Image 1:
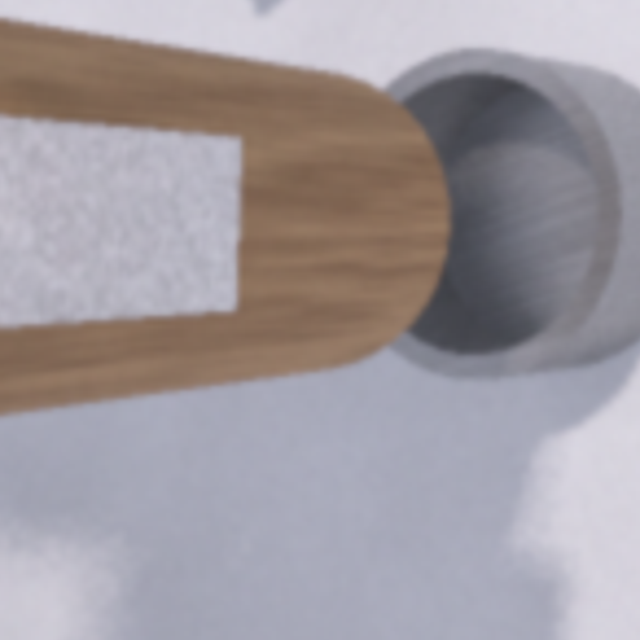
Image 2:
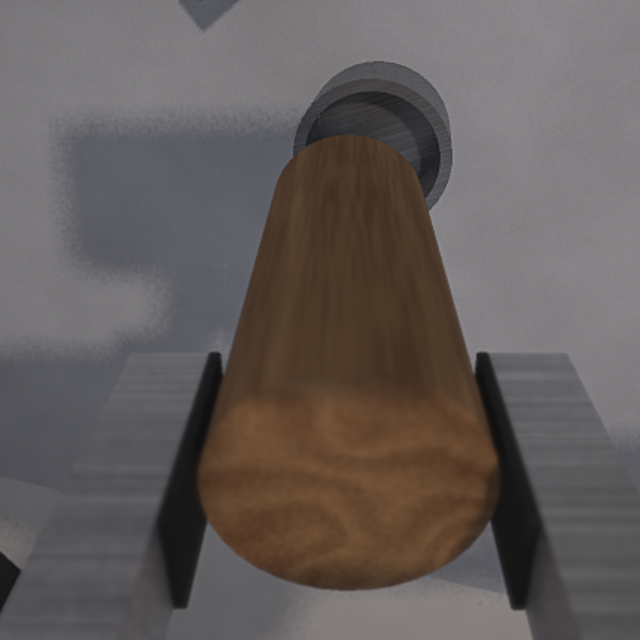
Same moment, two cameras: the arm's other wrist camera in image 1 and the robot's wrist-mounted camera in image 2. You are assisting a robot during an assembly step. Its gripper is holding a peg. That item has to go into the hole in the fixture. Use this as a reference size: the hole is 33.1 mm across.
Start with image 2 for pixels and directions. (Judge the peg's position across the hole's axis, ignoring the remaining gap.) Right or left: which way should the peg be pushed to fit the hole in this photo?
It should be pushed to the right.

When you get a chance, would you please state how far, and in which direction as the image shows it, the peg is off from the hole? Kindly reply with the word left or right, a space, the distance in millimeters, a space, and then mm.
left 2 mm

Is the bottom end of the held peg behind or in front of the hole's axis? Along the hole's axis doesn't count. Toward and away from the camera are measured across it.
behind

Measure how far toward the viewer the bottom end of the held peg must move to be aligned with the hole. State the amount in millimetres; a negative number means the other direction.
2

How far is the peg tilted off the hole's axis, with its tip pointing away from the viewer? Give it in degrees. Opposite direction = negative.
2

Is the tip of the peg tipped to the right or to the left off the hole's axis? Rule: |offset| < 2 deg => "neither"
left

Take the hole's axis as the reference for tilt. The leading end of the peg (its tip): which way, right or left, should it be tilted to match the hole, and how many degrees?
Right, 6°
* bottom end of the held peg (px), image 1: [311, 220]
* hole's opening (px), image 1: [472, 213]
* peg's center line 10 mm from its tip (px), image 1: [262, 219]
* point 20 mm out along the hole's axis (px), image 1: [377, 211]
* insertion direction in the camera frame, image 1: [0.37, 0.05, 0.93]
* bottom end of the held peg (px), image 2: [348, 208]
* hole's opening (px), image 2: [371, 159]
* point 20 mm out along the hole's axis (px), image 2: [364, 189]
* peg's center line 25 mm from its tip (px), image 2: [348, 264]
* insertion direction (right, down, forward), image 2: [0.12, -0.46, 0.88]
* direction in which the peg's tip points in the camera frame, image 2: [0.01, -0.46, 0.89]
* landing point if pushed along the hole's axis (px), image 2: [361, 164]
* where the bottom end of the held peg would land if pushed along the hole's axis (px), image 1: [453, 222]

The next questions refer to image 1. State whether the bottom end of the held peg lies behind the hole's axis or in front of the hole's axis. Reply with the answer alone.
behind

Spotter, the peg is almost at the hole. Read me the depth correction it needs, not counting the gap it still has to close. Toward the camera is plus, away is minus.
+2 mm
